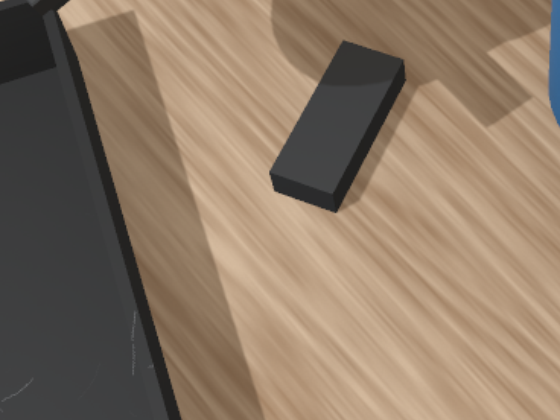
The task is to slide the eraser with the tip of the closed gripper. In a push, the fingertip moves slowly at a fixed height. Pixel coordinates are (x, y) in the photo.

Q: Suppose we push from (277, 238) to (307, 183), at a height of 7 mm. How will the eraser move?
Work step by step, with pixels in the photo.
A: In the photo, it goes mostly up.
The center of mass is at (339, 124).
The push's line passes through the center of mass.
Pushing up, through the center of mass, slides it with almost no turn.
Answer: It slides along with almost no turn.
